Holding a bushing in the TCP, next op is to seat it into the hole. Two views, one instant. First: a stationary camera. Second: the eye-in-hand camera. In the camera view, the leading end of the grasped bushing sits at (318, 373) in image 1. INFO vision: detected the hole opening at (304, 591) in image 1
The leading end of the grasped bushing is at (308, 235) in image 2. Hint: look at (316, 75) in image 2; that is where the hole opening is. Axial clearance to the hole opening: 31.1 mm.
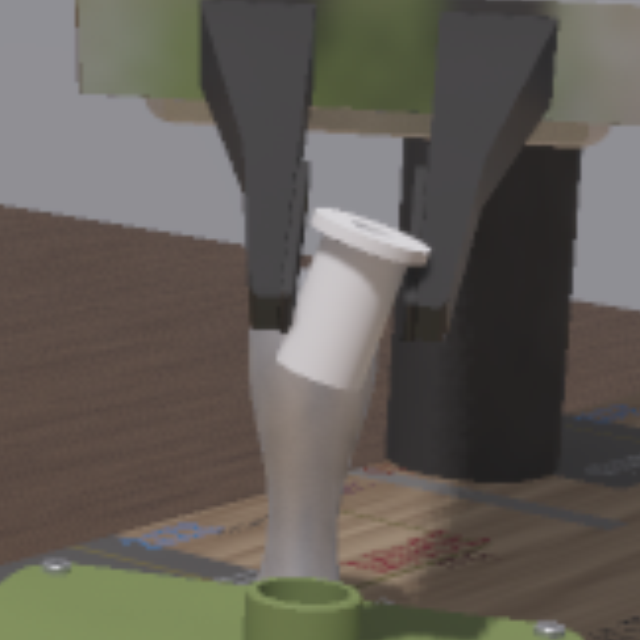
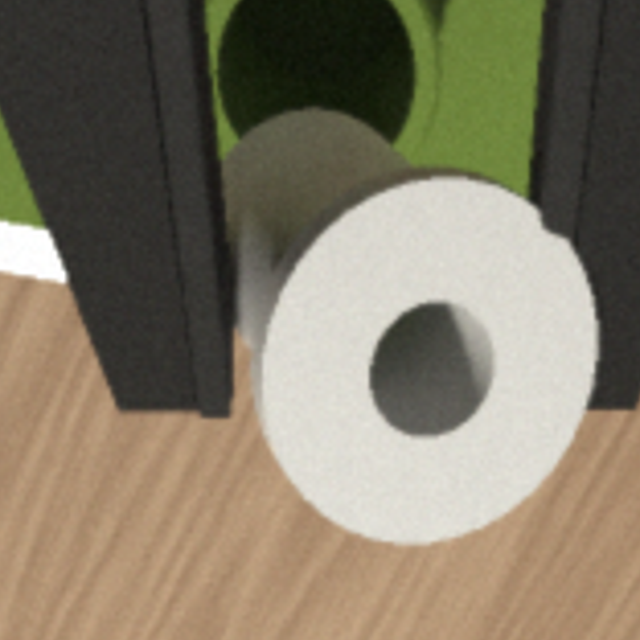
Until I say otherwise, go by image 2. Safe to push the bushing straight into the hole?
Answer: No. Tilt the bushing's back end 17° left, pivoting on its tip. Then guide it straight in.
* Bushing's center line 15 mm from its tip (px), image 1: (356, 272)
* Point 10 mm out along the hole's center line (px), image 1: (308, 522)
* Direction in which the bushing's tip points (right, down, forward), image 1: [-0.33, 0.93, 0.18]
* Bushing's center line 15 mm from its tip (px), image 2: (392, 326)
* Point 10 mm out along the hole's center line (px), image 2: (313, 121)
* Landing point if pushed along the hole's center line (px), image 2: (318, 74)
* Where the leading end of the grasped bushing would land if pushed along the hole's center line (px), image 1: (305, 591)
